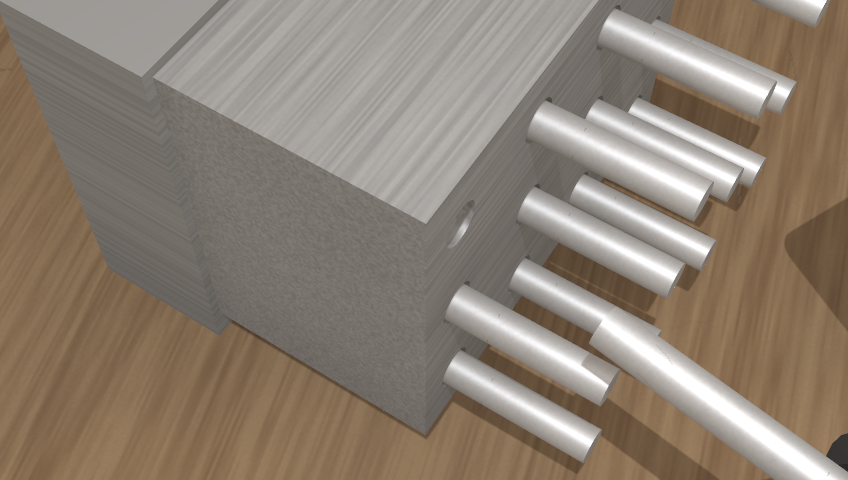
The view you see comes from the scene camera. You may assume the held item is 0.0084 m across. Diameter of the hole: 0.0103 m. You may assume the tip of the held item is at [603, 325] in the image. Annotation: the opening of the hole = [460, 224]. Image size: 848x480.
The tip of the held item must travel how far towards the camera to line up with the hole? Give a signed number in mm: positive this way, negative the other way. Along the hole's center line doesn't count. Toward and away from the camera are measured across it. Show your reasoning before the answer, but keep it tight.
Tip at [603, 325], hole at [460, 224]
Gap along the axis ≈ 31.7 mm
Pushed straight in, it lands at [452, 244]
Its miss has a component of 1.9 px farther from the camera
Scale that way ≈ 1.46 px/mm
Offset = 1.9 / 1.46 = 1.3 mm
Final answer: +1.3
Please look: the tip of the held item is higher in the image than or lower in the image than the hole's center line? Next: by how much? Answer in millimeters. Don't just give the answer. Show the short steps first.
Tip at [603, 325], hole at [460, 224]
Gap along the axis ≈ 31.7 mm
Pushed straight in, it lands at [452, 244]
Its miss has a component of 20.9 px down in the image
Scale that way ≈ 5.39 px/mm
Offset = 20.9 / 5.39 = 3.9 mm
Final answer: 3.9 mm lower
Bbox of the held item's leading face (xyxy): [589, 306, 617, 344]
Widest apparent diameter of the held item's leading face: 46 px
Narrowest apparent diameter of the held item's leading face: 6 px
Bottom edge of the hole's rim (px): [447, 249]
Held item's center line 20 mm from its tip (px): [696, 393]
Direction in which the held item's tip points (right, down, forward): [-0.77, -0.57, 0.29]
